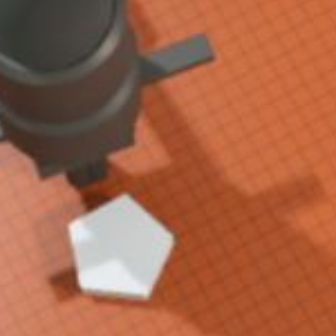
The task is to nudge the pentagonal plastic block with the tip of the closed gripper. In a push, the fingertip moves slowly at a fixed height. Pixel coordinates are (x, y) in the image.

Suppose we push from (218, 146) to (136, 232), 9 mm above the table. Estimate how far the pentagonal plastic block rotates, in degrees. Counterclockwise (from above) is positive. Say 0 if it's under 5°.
0
